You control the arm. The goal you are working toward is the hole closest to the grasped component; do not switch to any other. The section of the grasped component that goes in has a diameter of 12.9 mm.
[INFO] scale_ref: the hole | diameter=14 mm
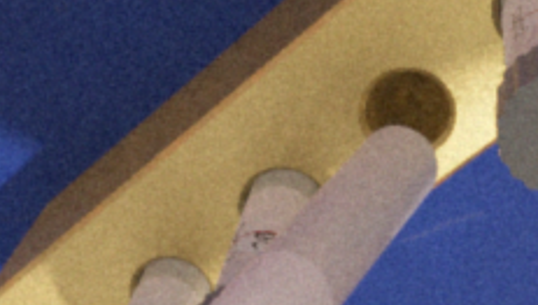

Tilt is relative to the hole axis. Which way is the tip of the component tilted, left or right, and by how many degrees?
Right, 14.9 degrees

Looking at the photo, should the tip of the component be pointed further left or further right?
It should be pointed further left.

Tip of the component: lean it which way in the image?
Left

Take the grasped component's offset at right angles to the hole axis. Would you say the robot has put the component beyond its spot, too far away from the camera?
Yes

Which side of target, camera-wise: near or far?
Far.

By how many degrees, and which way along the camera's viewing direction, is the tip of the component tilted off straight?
1.6° toward the camera
